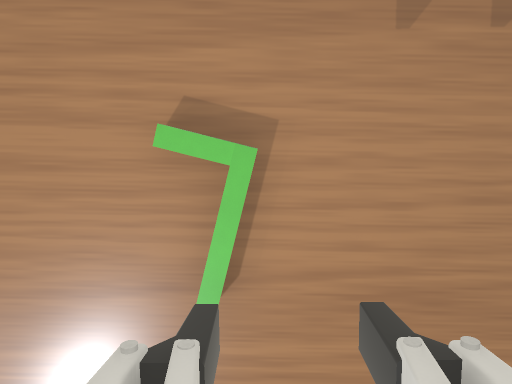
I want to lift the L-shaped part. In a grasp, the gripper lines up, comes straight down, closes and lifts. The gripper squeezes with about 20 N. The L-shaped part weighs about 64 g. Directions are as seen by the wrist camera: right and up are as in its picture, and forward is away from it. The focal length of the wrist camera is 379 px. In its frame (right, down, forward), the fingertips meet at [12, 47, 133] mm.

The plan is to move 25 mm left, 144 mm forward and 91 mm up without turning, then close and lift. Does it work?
No.
